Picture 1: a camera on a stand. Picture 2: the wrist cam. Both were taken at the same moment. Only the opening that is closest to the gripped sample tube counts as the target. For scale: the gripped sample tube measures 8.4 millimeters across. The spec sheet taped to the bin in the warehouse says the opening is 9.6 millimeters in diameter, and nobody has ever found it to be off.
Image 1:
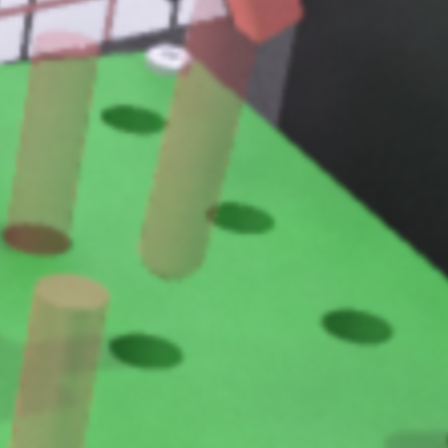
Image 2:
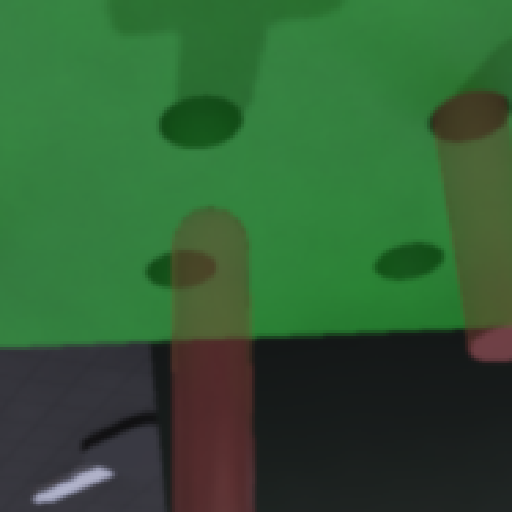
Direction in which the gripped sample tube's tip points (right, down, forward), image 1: [-0.12, 0.82, 0.56]
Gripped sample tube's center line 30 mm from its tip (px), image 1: (215, 68)
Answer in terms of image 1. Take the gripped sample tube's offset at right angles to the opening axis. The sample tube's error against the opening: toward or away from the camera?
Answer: Away
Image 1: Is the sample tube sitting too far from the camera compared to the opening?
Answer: Yes
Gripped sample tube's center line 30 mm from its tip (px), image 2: (213, 465)
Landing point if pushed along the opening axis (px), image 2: (201, 129)
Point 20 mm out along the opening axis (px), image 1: (170, 211)
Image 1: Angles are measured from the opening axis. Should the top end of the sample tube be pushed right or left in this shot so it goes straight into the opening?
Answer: Left.
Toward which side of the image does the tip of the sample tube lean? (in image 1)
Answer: Left
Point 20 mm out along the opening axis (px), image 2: (218, 282)
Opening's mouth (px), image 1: (146, 351)
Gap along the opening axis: 10.9 mm
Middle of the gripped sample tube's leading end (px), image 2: (210, 213)
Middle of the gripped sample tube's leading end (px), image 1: (166, 275)
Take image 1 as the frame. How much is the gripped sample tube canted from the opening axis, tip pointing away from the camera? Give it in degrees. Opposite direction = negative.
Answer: 4
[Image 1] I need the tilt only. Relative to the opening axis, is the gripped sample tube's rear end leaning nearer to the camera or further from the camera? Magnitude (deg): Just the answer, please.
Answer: Nearer, 4 degrees
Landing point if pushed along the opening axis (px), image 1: (152, 350)
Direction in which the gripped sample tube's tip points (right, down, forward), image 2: [-0.01, -0.96, 0.28]
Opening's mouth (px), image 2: (200, 123)
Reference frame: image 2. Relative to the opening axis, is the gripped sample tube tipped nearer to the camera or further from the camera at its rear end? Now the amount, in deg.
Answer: Nearer, 1 degree
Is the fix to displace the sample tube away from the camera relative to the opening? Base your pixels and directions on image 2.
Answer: No
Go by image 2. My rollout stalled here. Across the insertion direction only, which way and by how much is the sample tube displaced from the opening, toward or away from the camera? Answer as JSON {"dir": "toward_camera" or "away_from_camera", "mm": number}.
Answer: {"dir": "away_from_camera", "mm": 1.1}
